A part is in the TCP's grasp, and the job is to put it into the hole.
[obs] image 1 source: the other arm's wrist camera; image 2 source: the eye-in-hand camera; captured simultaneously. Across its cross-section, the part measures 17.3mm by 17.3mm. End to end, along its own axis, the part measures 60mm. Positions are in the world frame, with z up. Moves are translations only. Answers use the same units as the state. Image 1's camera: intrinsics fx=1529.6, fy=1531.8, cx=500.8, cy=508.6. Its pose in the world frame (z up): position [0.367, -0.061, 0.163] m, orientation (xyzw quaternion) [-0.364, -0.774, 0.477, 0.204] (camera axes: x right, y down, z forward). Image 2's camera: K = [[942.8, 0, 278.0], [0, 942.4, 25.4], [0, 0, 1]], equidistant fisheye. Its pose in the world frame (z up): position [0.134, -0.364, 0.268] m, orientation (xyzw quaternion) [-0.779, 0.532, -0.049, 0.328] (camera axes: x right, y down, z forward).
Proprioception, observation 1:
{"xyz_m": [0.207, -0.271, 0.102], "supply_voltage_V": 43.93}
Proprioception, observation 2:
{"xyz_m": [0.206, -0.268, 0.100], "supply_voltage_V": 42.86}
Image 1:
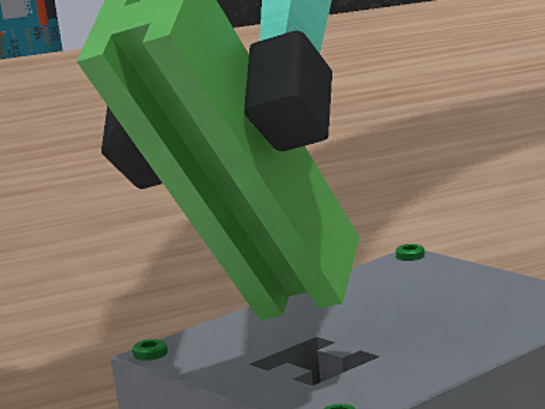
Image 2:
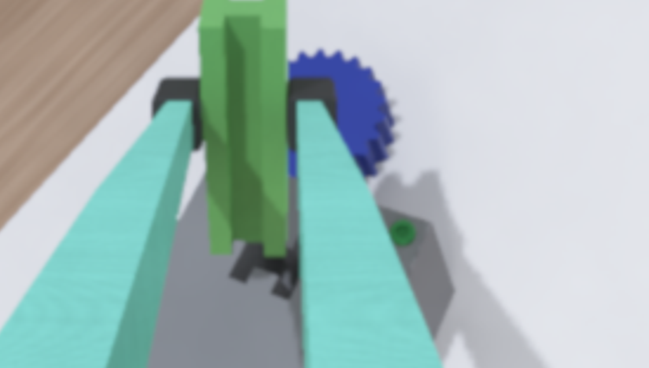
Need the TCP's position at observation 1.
[0.207, -0.271, 0.102]
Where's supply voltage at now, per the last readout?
42.86 V
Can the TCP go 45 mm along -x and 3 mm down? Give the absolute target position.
[0.161, -0.268, 0.097]
